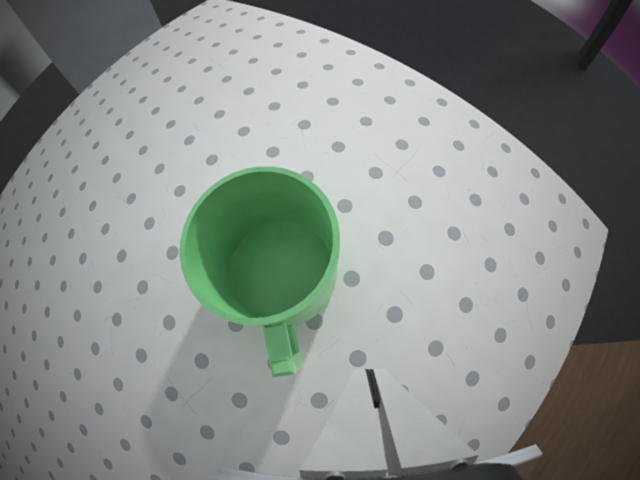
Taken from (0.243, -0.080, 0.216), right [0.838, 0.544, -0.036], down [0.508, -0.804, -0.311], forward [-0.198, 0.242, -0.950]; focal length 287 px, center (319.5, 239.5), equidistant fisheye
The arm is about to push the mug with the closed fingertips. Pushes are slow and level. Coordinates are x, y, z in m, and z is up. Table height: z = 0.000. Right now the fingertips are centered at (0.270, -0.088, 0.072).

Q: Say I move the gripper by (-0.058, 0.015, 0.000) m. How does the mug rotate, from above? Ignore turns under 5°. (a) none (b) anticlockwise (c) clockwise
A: a
